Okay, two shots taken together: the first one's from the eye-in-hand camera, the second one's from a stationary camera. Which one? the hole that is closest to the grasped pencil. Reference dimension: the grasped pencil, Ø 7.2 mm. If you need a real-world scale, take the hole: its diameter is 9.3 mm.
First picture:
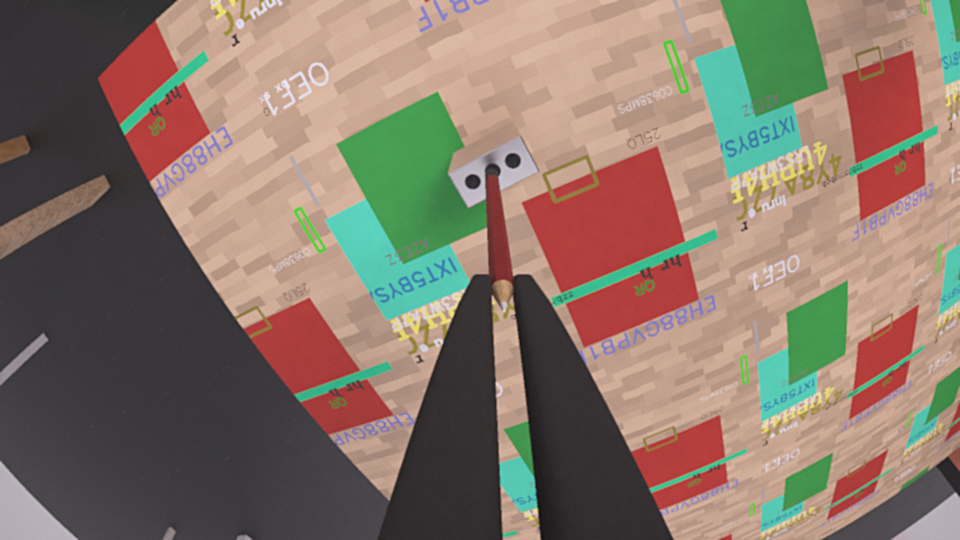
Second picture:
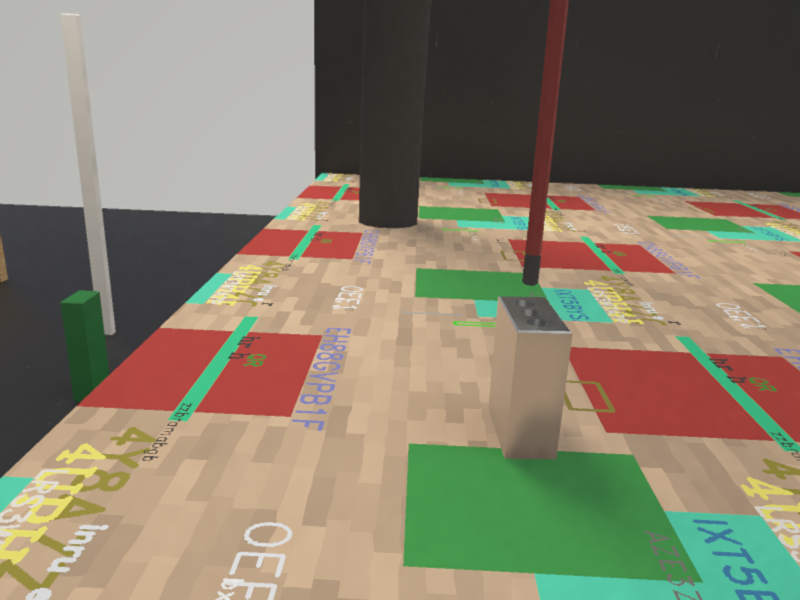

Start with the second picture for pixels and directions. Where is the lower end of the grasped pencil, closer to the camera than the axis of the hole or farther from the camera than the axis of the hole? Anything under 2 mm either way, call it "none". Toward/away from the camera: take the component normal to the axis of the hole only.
none
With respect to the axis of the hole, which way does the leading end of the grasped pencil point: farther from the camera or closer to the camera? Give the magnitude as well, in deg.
0 deg
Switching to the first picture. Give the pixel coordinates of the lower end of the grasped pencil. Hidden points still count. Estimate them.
(491, 174)
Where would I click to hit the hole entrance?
(492, 171)
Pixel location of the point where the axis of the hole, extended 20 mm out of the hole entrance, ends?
(493, 180)
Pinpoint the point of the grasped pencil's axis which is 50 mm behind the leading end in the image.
(494, 202)
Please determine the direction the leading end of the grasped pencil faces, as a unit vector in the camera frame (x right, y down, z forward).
[0.00, -0.43, 0.90]
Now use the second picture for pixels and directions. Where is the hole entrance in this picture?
(530, 312)
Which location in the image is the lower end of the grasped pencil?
(529, 284)
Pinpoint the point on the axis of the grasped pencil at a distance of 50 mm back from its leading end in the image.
(541, 171)
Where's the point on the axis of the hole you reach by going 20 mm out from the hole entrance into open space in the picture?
(535, 270)
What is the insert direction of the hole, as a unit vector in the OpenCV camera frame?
[-0.04, 0.95, 0.32]
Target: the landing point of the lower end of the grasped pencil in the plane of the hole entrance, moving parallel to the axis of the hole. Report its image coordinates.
(526, 312)
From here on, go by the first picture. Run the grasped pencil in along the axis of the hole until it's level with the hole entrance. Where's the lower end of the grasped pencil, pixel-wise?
(490, 168)
